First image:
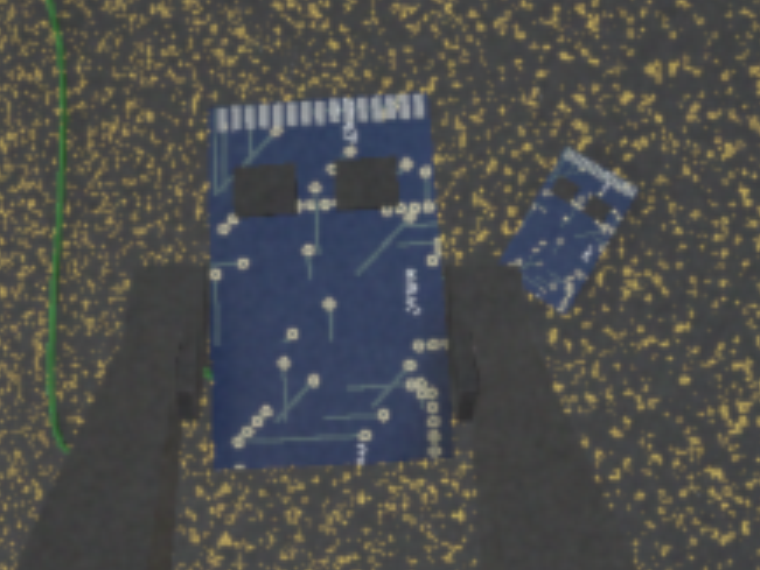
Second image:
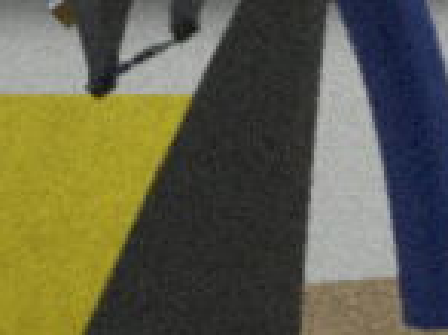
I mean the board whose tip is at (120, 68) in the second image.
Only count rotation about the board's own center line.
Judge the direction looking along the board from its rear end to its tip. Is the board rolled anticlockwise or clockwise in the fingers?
anticlockwise
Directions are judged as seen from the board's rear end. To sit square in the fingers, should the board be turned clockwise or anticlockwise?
clockwise
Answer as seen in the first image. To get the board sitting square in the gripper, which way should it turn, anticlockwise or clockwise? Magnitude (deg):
clockwise, 4°
